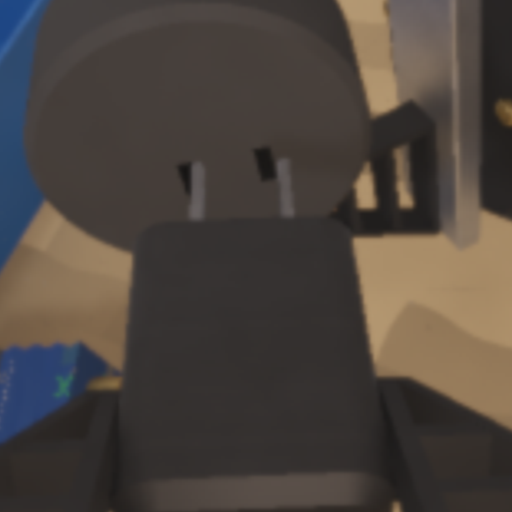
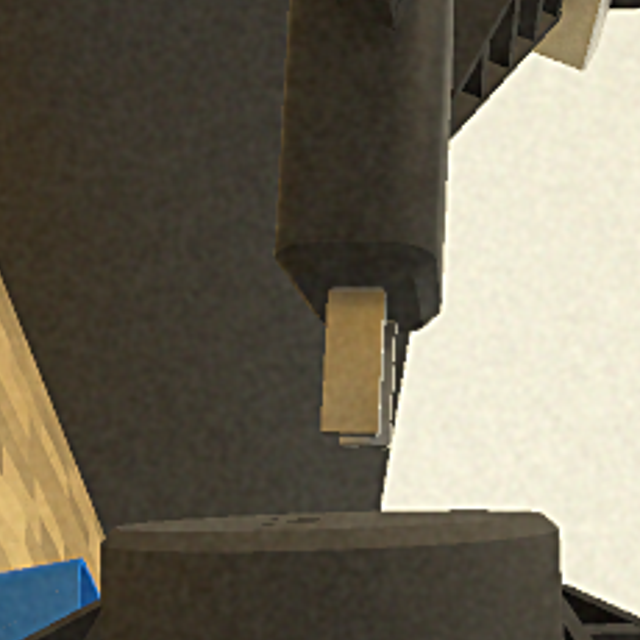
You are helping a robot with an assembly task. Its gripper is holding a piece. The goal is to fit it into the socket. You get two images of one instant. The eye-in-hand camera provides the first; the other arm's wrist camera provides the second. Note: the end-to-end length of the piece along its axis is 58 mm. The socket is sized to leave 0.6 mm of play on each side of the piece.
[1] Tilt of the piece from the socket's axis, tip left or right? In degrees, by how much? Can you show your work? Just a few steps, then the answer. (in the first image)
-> Tip at (240, 175)
50 mm back along its center line: (252, 474)
If it were straight, that would be at (272, 490)
The difference has a component of 18.4 px left
At about 9.06 px/mm, that's 18.4 / 9.06 = 2.0 mm
Its back end leans asin(2.0 / 50) = 2° that way, so its tip points right
Answer: right, 2°

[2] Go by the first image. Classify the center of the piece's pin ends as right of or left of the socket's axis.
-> right

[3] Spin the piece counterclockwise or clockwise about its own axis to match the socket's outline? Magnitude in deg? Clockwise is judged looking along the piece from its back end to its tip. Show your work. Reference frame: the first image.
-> Across its tip, its midline runs from (193, 177) to (287, 173)
Matched to the socket, that would run from (194, 184) to (287, 167)
So it's rolled about 10° clockwise
Answer: counterclockwise, 10°

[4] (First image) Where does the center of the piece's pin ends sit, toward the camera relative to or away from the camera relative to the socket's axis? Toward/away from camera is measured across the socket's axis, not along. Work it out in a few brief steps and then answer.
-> The first image: tip at (240, 175), socket at (227, 171)
The second image: tip at (358, 442), socket at (297, 520)
Let g be the gap along the axis, d the offset away from the first image's camera, and s the offset to the right in the first image
s ≈ 1.9 mm
In the first image it looks 0.7 mm out along the axis: 0.7 g + 0.71 d - 0.01 s = 0.7
In the second image it looks 9.0 mm out along the axis: 1.0 g + 0.01 d - 0.04 s = 9.0
Solving: g = 9.2 mm, d = -8.0 mm
Answer: toward

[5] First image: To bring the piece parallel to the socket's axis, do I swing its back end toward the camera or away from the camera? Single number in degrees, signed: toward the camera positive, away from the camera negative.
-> -5
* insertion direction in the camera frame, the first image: [-0.08, -0.76, 0.65]
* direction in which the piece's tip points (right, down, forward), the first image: [-0.03, -0.71, 0.71]
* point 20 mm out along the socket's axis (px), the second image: (292, 358)
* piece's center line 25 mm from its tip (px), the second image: (368, 236)
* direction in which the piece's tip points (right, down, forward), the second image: [-0.05, 1.00, -0.06]
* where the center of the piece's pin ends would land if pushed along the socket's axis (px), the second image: (360, 519)
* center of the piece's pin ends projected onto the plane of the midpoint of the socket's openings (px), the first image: (236, 134)

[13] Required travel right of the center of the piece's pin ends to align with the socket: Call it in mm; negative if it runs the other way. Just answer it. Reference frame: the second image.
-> -7.6

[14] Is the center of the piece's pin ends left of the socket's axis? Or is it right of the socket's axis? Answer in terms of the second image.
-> right

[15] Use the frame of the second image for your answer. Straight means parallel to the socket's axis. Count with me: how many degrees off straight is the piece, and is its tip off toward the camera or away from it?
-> 2 degrees, toward the camera.
